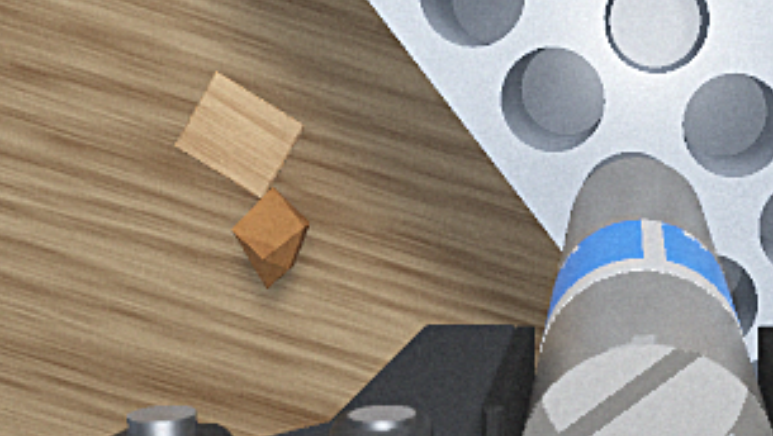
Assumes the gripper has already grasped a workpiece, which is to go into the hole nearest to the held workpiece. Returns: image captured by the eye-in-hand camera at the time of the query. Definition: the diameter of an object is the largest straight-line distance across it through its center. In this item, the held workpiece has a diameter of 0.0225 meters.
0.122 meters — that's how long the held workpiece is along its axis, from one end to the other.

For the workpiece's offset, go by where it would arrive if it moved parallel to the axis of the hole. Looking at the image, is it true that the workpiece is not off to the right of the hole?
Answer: No
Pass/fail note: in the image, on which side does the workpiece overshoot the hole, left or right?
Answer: Right
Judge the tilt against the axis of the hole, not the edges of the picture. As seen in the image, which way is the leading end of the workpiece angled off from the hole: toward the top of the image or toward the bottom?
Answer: top
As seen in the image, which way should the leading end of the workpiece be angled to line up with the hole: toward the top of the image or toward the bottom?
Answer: bottom
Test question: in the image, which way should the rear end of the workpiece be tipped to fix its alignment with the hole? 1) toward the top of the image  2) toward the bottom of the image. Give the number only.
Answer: 1
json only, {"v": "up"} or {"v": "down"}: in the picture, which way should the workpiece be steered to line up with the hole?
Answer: {"v": "down"}
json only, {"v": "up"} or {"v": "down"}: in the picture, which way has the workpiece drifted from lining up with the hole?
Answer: {"v": "up"}
